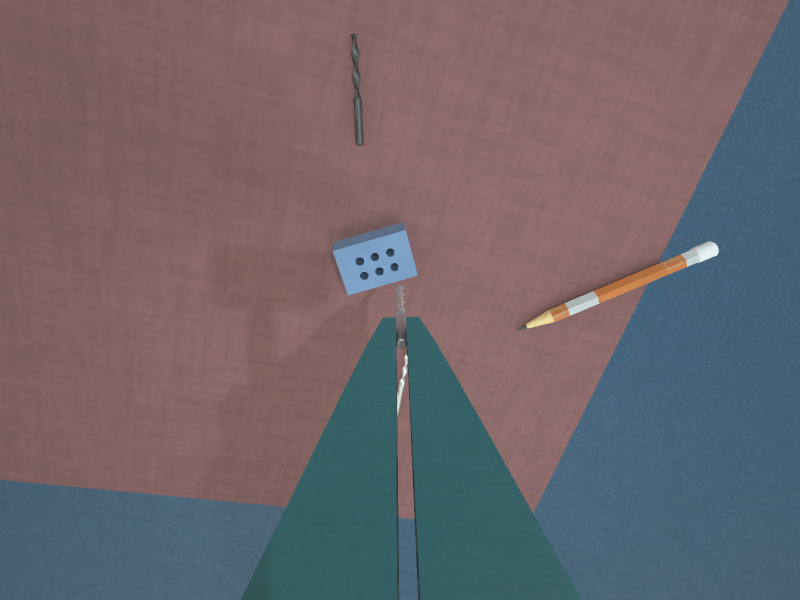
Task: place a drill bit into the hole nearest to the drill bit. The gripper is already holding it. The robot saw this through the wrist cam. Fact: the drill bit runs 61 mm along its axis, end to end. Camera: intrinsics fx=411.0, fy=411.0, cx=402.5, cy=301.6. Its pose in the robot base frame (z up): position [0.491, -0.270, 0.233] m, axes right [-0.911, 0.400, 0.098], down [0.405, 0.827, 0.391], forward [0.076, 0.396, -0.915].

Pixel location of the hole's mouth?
(394, 267)
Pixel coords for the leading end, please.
(400, 287)
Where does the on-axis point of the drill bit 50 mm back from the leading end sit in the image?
(401, 331)
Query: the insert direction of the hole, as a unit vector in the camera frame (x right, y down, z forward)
[-0.10, -0.39, 0.92]
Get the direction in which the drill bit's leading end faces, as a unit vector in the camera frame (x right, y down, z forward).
[-0.02, -0.37, 0.93]
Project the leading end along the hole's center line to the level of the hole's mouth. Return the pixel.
(394, 263)
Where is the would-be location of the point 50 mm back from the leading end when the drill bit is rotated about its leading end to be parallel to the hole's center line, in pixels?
(411, 333)
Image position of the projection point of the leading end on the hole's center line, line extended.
(400, 291)
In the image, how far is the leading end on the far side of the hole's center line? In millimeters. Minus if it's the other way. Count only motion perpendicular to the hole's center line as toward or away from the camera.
-2.1
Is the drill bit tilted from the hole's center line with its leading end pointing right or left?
right
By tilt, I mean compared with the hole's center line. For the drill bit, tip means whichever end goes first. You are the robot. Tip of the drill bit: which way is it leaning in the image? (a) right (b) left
a
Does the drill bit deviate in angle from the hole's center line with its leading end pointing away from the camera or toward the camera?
away
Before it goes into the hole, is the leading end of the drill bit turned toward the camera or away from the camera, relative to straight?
away
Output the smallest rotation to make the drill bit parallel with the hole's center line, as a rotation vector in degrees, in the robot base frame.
[-3, -4, 0]
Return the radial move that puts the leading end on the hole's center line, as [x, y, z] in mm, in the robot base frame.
[0.6, 2.0, 0.0]
